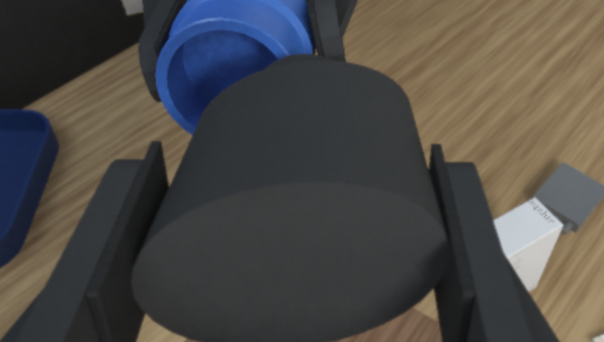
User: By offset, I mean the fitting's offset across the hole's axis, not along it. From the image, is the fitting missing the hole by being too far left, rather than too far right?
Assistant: No
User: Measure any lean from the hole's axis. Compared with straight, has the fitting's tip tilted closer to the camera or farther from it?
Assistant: Farther from the camera.
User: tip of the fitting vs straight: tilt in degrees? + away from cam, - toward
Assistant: +6°
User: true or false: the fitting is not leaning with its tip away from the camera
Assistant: false
